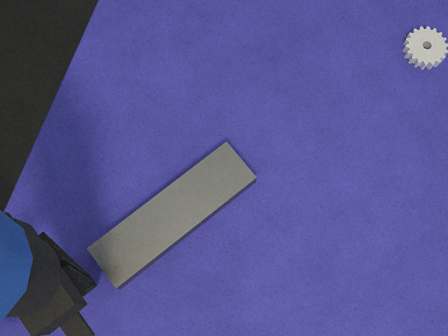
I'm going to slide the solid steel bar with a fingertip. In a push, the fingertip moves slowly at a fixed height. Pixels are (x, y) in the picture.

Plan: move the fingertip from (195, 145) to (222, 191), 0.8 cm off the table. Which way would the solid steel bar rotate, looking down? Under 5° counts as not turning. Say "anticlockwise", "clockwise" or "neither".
clockwise
